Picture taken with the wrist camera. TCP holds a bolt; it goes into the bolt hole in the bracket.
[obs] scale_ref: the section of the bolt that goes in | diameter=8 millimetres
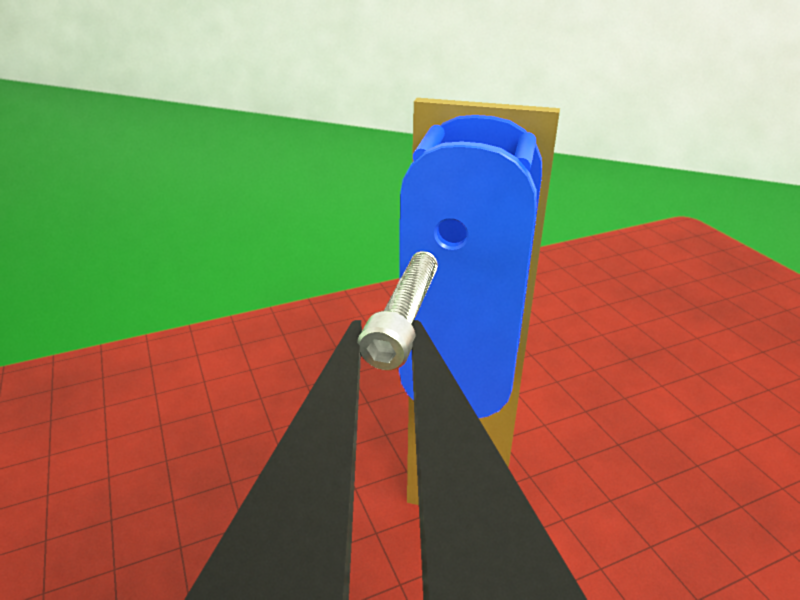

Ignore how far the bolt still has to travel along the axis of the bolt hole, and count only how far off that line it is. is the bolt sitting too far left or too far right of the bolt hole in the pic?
too far left
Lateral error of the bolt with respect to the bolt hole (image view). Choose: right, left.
Left
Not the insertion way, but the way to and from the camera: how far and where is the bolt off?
7 mm too far from the camera
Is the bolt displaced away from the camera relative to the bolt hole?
Yes
